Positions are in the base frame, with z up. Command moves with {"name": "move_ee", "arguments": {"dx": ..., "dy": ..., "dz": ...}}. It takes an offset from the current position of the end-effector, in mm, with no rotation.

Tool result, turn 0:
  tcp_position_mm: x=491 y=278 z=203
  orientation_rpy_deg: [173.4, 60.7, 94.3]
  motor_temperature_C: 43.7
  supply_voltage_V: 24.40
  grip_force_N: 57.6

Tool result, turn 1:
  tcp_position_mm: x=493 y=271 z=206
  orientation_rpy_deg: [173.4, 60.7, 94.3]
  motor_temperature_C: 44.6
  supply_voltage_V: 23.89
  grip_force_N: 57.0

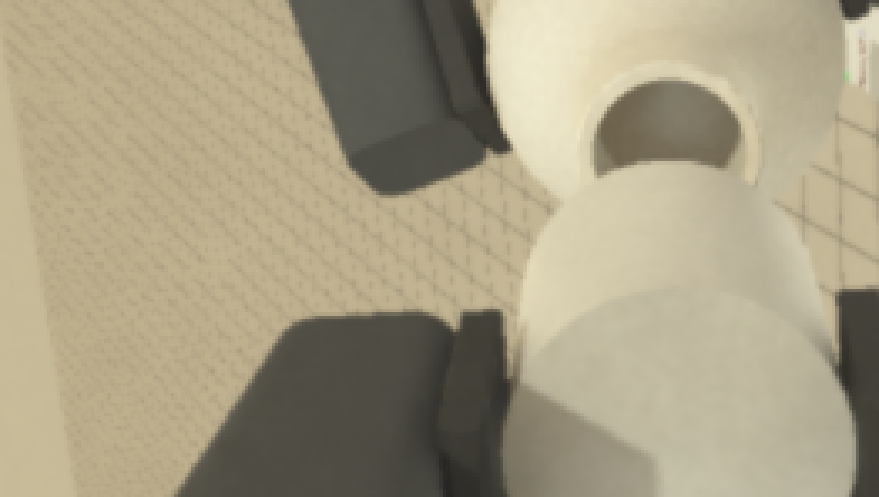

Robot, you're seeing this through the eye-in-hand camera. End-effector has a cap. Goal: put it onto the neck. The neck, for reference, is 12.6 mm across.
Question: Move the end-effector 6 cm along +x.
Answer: {"name": "move_ee", "arguments": {"dx": 60, "dy": 0, "dz": 0}}
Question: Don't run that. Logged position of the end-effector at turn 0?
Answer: x=491 y=278 z=203
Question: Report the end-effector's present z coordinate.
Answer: 206 mm
